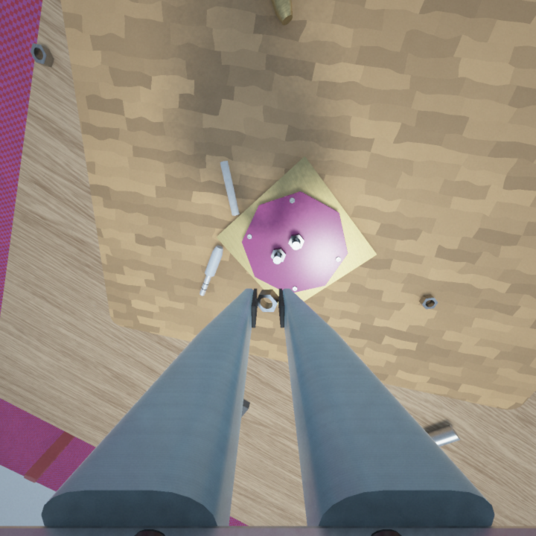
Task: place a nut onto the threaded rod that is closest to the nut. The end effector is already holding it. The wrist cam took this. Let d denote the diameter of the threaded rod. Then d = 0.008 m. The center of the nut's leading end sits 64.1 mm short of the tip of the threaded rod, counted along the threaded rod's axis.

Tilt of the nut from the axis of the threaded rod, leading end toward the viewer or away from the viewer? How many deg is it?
Can't tell exactly from this view: somewhere between 33° toward and 1° away. I'd look again from closer, or from another side.
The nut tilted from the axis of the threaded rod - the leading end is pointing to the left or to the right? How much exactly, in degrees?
Can't tell exactly from this view: somewhere between 7° left and 25° right. A closer look or another angle would help.
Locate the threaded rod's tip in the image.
(277, 260)
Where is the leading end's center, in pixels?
(269, 297)
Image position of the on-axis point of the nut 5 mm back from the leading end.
(267, 301)
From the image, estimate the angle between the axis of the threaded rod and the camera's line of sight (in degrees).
21
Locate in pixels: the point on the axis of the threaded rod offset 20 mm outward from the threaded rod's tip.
(274, 268)
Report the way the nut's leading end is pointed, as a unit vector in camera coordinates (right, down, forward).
[0.28, -0.42, 0.86]
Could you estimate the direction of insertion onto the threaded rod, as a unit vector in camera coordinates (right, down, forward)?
[0.13, -0.37, 0.92]
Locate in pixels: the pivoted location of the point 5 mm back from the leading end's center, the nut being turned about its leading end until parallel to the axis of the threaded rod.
(268, 301)
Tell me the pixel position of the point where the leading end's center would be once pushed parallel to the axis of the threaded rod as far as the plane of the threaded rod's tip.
(277, 263)
